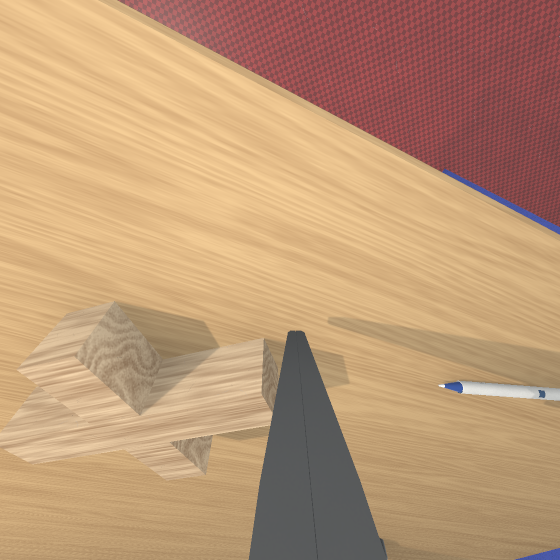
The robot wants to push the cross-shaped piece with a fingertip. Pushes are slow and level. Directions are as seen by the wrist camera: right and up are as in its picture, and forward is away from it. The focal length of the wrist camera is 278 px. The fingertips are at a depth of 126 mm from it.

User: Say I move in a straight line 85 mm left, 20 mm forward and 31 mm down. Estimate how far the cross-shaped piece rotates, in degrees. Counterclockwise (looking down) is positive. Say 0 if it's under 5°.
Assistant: 10
